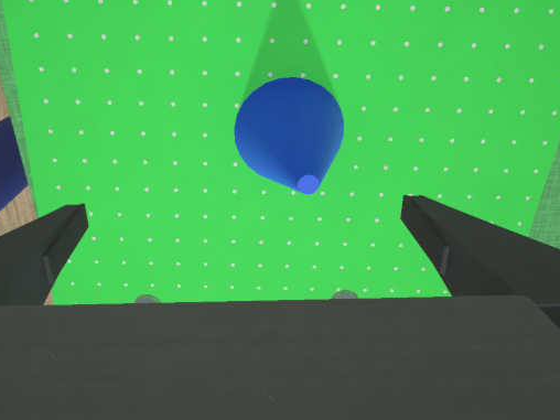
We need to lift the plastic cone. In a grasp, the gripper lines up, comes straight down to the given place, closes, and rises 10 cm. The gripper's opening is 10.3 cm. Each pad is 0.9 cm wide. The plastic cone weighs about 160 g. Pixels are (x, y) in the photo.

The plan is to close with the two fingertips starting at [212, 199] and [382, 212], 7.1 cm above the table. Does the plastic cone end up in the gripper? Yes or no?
No
